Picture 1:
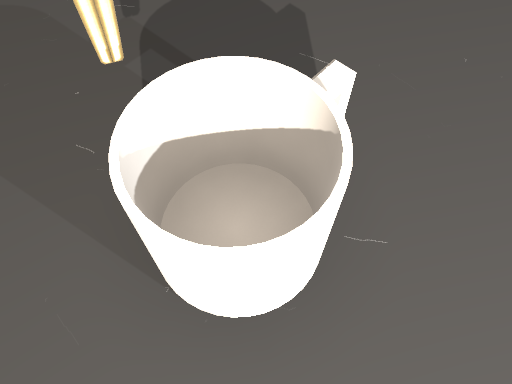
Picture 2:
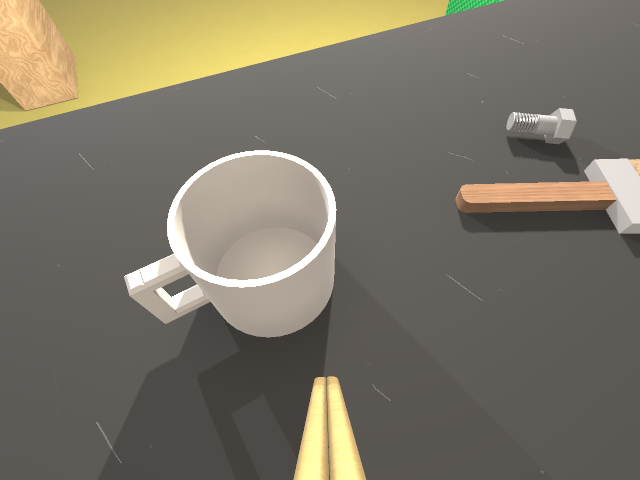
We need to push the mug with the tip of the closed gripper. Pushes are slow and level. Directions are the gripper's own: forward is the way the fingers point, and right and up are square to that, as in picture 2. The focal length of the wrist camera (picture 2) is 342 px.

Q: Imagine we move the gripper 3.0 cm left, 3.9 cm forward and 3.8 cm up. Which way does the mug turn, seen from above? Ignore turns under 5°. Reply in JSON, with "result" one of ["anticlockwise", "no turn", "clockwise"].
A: {"result": "no turn"}

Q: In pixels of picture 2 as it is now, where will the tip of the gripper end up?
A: [265, 271]

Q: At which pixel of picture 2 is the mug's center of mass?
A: [257, 258]

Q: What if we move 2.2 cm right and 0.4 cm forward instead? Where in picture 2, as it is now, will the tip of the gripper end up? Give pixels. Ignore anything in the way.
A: [375, 373]

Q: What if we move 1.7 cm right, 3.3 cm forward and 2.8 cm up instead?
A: [356, 291]
